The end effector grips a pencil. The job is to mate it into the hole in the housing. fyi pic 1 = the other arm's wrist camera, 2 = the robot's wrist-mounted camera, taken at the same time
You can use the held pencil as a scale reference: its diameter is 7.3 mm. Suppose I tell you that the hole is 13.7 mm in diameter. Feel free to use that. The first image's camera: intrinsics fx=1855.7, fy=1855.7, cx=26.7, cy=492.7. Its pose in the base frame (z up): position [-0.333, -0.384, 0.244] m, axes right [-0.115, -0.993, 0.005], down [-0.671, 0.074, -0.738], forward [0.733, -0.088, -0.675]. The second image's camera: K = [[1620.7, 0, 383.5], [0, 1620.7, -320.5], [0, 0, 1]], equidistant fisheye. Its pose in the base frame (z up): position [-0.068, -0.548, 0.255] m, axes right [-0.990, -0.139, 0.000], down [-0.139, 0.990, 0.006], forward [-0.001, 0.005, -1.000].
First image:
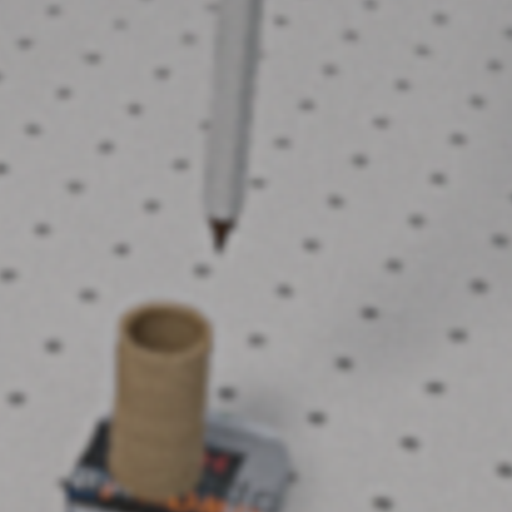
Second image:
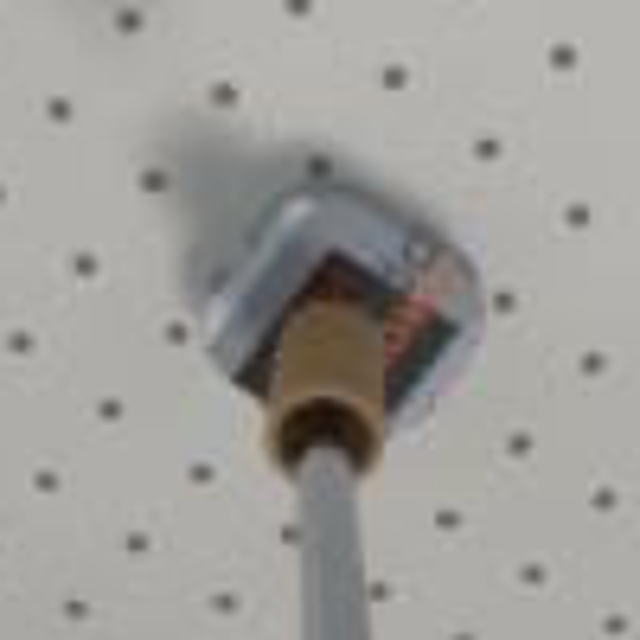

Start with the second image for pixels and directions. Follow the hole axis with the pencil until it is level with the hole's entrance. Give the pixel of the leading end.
(325, 386)
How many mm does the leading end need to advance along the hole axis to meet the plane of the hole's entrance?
15.1 mm
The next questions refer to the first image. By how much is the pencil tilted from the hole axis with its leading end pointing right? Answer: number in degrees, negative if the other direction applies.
0
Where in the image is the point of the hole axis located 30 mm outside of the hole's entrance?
(175, 186)
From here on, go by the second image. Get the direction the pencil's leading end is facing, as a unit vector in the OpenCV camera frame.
[-0.07, -0.03, 1.00]
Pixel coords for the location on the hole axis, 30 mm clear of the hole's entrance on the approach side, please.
(316, 545)
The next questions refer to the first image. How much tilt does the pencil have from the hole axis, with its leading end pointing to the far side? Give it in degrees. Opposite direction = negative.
4
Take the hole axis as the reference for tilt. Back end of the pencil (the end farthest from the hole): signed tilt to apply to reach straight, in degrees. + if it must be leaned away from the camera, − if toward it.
4°
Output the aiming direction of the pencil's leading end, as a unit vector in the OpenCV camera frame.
[0.01, 0.69, 0.73]
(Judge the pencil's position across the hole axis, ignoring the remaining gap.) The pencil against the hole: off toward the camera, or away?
away
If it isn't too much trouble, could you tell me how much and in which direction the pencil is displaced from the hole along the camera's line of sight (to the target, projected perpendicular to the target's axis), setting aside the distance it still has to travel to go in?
2.9 mm away from the camera
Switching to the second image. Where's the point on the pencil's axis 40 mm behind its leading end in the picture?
(333, 600)
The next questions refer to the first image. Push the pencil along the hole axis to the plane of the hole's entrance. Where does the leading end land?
(212, 323)
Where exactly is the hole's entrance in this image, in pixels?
(165, 329)
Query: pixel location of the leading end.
(218, 253)
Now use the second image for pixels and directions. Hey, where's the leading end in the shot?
(322, 434)
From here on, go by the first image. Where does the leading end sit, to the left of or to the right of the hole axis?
Right
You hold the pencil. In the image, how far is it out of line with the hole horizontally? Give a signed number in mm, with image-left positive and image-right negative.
-8.3 mm
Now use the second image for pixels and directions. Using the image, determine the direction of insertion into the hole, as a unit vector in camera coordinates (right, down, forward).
[0.00, -0.01, 1.00]
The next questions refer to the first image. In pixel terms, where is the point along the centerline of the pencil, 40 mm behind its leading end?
(236, 54)
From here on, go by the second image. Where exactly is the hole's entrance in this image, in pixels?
(324, 440)
